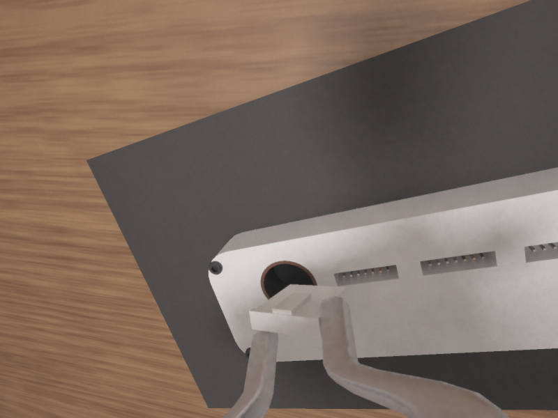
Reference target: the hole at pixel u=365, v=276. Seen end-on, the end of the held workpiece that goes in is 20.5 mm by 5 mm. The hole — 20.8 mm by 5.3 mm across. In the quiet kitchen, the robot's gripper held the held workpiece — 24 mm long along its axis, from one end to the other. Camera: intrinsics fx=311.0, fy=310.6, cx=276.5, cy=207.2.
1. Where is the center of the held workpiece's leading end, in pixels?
(318, 292)
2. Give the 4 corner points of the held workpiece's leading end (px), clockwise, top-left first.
(290, 284), (346, 286), (348, 301), (292, 297)
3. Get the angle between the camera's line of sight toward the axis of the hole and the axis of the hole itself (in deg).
32 degrees
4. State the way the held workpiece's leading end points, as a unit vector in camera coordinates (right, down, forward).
[0.51, -0.13, 0.85]
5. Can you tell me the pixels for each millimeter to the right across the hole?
3.1
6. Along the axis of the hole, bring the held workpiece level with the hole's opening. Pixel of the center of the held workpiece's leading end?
(320, 281)
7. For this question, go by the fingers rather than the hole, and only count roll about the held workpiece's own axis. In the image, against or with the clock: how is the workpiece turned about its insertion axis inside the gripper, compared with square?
with the clock
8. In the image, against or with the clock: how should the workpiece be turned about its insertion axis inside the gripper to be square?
against the clock
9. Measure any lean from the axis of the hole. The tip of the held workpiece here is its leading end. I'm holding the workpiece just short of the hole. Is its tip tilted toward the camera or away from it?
Away from the camera.
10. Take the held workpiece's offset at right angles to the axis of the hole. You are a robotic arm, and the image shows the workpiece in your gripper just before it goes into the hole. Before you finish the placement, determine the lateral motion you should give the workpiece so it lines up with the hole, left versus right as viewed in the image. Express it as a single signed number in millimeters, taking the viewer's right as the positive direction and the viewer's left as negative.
+15.1 mm
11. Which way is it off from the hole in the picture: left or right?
Left
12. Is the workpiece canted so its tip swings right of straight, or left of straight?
Right
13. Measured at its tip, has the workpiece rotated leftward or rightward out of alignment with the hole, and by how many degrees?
Rightward, 17°
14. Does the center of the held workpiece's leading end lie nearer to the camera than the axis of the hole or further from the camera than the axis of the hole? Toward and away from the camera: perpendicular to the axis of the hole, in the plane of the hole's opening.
Further
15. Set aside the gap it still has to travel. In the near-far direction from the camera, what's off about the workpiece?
It's too far from the camera.
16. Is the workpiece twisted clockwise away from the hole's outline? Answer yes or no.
Yes
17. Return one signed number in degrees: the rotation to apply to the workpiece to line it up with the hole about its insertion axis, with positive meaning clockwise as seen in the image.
-4
